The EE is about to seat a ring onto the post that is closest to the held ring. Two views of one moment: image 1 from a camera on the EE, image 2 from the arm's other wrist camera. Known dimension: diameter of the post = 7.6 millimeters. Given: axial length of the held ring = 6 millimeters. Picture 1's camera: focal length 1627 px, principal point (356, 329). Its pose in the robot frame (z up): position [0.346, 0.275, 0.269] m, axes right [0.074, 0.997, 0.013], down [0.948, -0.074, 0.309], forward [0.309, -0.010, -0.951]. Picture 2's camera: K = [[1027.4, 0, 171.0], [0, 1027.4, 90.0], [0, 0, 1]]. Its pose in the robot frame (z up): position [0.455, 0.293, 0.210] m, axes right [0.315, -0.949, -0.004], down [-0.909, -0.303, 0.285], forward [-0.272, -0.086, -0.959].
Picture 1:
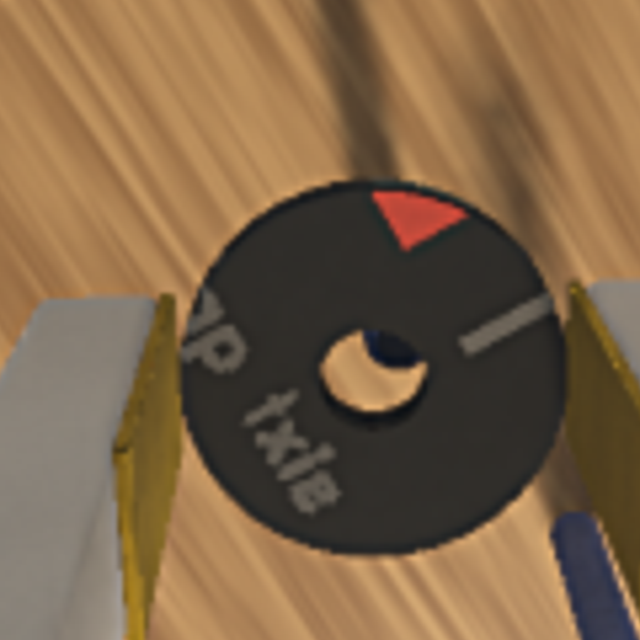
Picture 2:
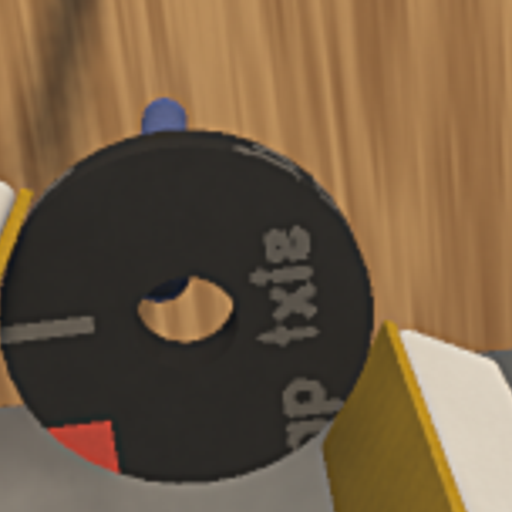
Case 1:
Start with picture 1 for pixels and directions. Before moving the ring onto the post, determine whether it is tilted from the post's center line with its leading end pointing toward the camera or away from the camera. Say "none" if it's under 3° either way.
none

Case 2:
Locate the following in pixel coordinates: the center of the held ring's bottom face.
(373, 362)

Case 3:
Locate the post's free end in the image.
(398, 342)

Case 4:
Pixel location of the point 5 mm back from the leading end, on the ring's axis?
(373, 378)

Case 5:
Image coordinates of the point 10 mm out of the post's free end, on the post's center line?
(402, 373)

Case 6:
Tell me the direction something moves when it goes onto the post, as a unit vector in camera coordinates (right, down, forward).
[-0.01, -0.31, 0.95]

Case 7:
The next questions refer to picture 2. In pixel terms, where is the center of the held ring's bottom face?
(184, 297)

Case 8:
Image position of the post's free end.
(158, 278)

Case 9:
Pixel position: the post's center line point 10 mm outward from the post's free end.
(157, 321)

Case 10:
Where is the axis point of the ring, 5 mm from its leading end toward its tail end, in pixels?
(186, 319)

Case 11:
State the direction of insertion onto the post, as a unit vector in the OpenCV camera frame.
[0.00, -0.29, 0.96]

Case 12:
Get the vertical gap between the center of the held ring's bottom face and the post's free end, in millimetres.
4 mm

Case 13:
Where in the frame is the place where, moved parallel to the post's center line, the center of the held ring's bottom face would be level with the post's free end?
(184, 281)

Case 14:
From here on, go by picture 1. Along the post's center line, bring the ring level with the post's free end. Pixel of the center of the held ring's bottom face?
(372, 350)
